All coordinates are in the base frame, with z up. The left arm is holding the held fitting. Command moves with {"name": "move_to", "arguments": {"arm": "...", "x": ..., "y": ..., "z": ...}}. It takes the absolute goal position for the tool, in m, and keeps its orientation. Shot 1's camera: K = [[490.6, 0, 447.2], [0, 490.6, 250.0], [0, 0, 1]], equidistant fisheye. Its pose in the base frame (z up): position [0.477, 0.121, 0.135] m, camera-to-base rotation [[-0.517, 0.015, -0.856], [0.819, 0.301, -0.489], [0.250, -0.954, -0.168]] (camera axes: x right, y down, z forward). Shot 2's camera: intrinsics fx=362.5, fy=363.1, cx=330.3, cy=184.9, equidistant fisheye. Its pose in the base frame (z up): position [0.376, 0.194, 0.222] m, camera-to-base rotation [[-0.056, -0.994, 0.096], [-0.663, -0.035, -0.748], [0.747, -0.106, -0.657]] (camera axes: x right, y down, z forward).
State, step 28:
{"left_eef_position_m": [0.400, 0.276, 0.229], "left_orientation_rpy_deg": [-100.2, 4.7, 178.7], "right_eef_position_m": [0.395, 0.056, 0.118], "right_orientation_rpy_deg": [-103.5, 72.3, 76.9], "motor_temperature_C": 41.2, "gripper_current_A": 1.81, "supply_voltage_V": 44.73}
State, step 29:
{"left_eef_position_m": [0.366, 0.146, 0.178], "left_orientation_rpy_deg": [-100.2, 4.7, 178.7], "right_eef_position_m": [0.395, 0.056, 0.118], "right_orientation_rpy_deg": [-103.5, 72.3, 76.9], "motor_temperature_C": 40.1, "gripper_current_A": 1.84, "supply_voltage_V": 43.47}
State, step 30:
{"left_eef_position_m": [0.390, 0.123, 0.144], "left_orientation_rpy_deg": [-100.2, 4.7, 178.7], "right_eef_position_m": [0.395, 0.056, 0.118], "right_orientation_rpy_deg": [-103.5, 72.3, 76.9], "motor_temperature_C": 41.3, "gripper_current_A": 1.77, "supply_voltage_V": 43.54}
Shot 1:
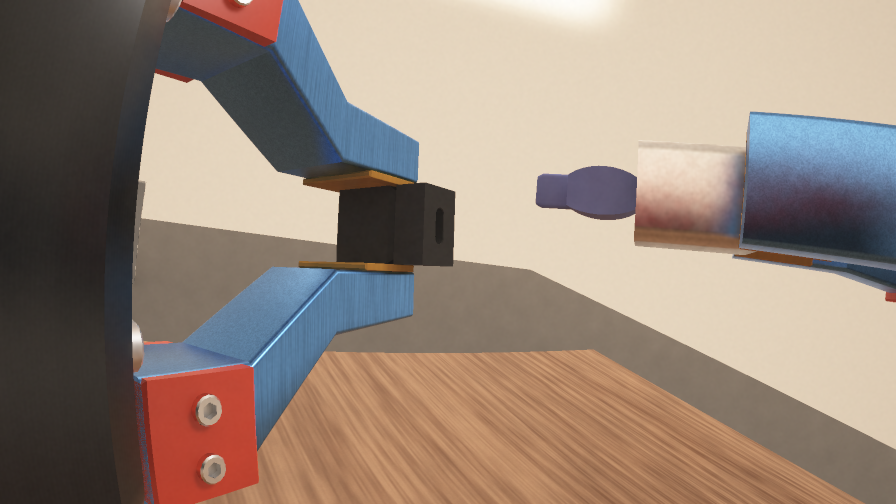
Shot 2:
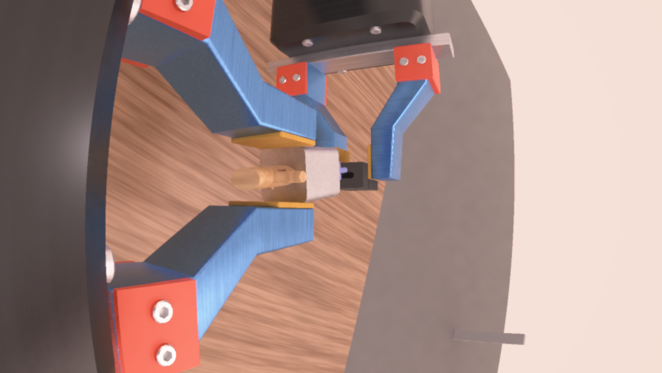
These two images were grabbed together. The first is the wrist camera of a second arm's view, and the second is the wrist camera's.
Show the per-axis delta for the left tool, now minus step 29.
[0.024, -0.023, -0.034]
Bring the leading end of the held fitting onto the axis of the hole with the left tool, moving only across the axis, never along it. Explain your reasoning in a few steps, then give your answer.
Now at [0.390, 0.123, 0.144]
Move by [0.000, 0.002, -0.006]
x: 0.390 + 0.000 = 0.390
y: 0.123 + 0.002 = 0.125
z: 0.144 - 0.006 = 0.138
Answer: {"name": "move_to", "arguments": {"arm": "left", "x": 0.390, "y": 0.125, "z": 0.138}}
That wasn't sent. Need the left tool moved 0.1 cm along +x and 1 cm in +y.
{"name": "move_to", "arguments": {"arm": "left", "x": 0.391, "y": 0.133, "z": 0.144}}
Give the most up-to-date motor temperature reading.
41.3 C
